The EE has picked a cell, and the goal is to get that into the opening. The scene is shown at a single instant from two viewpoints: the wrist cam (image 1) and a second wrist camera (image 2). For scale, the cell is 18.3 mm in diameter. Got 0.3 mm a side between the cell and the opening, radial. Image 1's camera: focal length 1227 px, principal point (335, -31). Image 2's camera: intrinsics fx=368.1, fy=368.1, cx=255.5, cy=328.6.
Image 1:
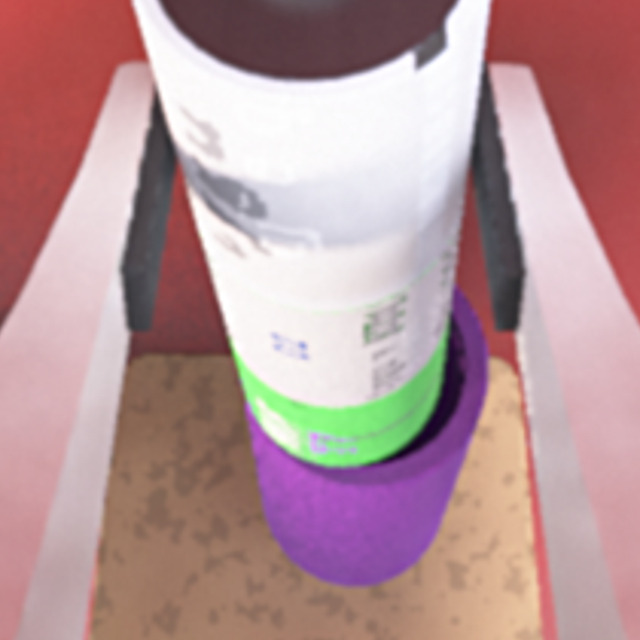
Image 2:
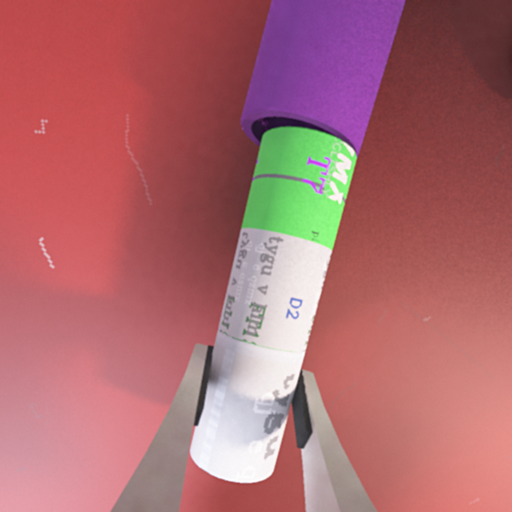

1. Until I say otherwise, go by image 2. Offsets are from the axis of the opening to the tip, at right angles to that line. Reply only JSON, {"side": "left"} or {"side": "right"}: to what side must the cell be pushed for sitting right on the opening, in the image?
{"side": "left"}

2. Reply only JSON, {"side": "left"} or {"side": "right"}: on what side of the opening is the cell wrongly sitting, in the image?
{"side": "right"}

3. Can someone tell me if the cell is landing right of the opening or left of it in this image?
It's landing right of it.

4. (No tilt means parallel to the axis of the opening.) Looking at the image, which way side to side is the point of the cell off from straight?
Left

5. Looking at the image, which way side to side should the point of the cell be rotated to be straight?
Right
